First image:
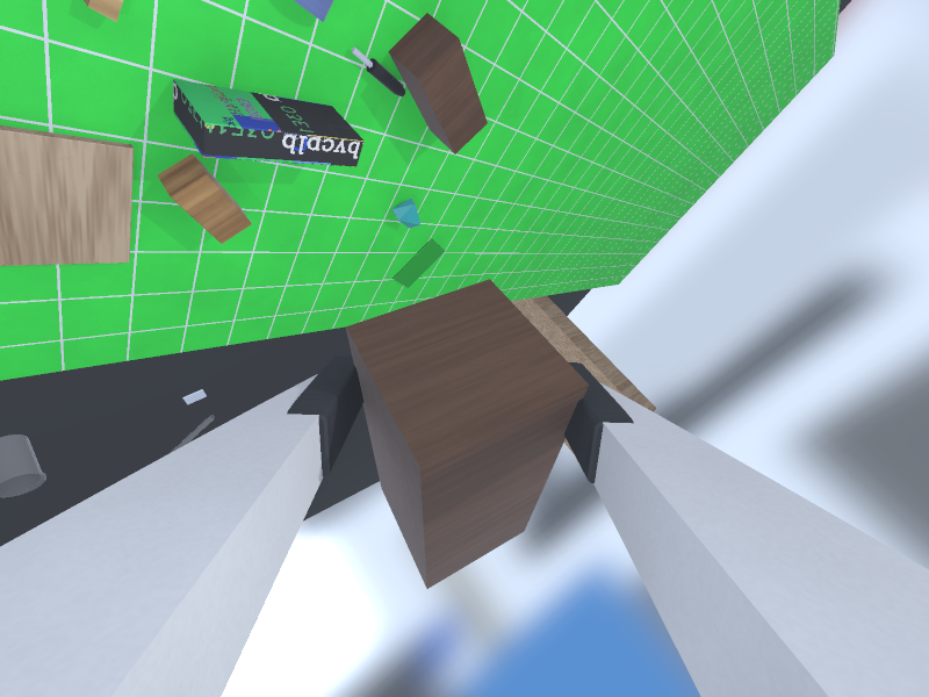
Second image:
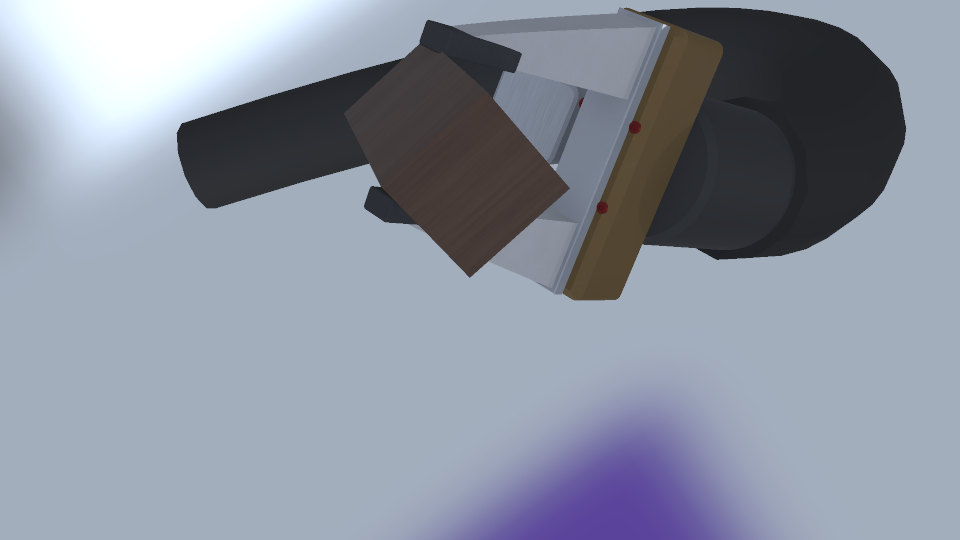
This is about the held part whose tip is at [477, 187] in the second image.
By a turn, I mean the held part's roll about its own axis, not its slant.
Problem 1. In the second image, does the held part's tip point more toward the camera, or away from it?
toward

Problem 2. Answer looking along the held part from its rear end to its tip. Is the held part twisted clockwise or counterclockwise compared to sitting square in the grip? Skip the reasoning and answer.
counterclockwise

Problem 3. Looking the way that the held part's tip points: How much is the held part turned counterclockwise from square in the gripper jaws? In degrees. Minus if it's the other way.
+29
